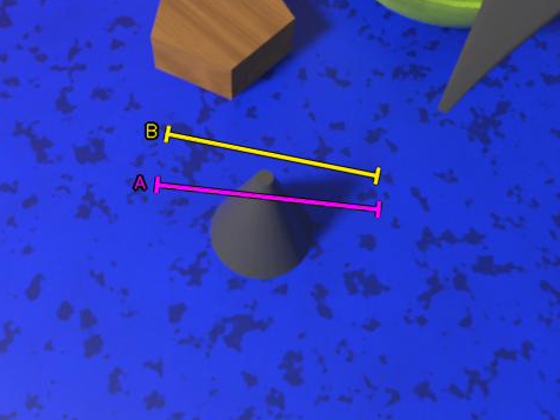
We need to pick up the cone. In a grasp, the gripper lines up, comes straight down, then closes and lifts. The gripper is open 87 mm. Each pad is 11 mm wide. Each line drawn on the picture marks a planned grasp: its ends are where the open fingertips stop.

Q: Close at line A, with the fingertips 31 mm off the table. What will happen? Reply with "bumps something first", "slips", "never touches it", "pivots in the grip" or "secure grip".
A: secure grip
